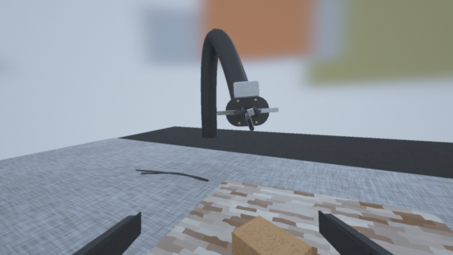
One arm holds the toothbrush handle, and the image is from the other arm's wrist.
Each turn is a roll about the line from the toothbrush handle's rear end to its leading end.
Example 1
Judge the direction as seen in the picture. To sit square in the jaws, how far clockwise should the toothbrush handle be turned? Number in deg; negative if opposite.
16
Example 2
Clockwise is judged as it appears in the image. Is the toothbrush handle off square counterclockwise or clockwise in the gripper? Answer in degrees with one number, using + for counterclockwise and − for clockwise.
16
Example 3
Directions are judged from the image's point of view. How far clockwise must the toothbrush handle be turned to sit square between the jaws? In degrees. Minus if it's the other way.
16
